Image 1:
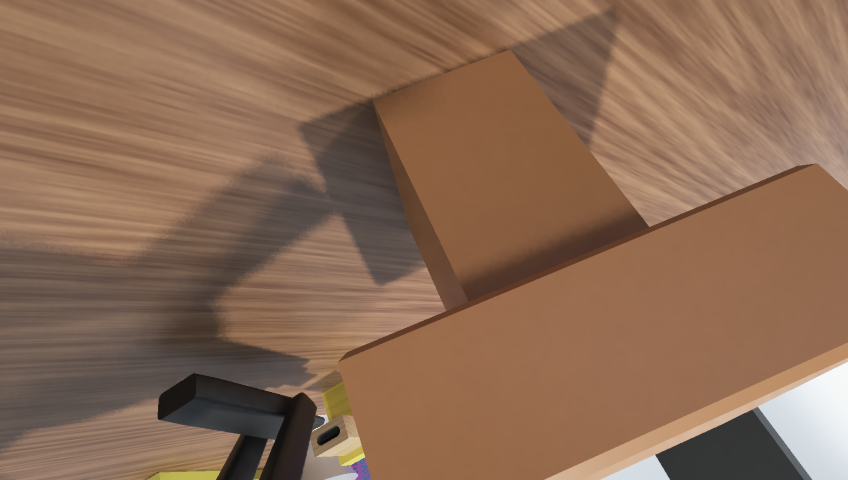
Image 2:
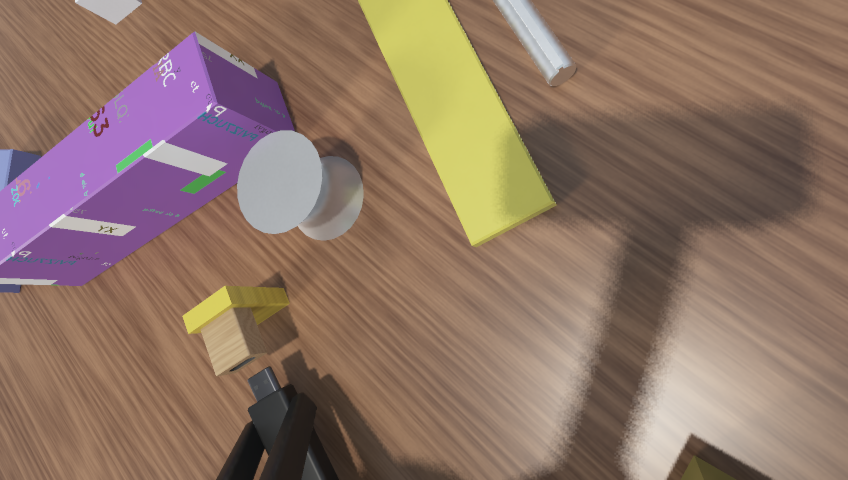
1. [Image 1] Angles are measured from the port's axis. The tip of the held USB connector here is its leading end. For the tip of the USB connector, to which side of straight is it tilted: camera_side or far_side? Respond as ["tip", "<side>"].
["tip", "camera_side"]

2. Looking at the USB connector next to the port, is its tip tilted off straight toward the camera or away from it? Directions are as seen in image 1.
Its tip is tilted off toward the camera.

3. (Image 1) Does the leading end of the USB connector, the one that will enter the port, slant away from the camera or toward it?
toward

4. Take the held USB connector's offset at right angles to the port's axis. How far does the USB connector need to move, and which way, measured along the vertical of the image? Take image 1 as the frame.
2.7 mm toward the bottom

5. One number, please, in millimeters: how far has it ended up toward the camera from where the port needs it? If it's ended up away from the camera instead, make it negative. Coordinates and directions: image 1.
-2.6 mm

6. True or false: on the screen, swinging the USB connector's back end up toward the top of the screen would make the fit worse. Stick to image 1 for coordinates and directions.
True
